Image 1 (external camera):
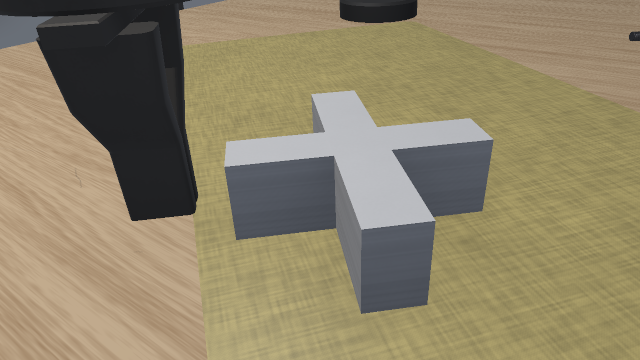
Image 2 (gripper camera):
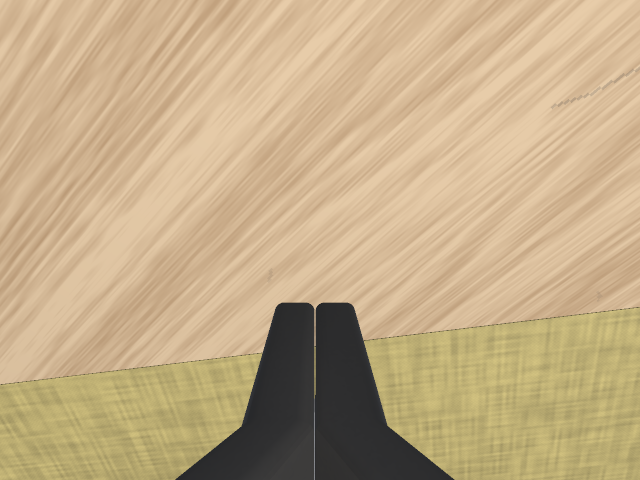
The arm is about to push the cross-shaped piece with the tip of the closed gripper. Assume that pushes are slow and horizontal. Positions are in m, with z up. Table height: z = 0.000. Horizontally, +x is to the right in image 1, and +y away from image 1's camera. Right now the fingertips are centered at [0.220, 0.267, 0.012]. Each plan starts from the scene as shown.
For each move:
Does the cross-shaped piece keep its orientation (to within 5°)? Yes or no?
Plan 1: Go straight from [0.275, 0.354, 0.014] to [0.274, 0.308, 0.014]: No
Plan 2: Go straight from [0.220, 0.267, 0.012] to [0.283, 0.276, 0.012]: Yes
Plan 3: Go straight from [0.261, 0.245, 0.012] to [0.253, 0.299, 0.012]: No
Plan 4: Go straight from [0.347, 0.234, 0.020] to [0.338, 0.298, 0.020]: No
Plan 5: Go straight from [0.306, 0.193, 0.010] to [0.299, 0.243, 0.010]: Yes
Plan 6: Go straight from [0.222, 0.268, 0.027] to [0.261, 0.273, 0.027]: Yes
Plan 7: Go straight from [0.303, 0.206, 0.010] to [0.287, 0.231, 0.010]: No
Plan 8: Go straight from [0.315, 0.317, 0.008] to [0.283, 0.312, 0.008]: No
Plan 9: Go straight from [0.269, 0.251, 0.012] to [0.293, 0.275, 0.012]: Yes
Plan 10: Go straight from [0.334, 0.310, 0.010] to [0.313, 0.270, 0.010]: No
